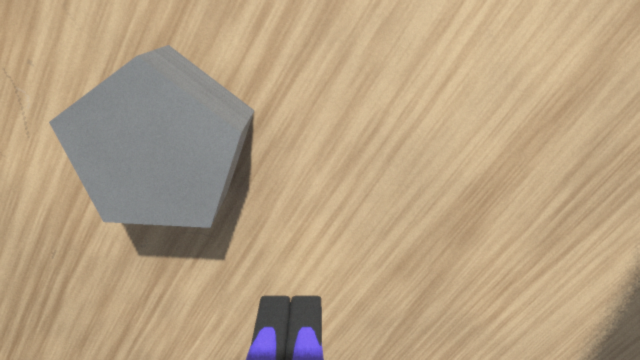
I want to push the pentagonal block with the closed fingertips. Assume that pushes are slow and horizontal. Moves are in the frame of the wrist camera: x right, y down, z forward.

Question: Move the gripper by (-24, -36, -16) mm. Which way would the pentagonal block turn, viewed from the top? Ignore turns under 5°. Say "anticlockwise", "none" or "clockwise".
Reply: none

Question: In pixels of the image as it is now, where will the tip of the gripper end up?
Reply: (198, 195)

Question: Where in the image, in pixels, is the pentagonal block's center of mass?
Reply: (163, 142)
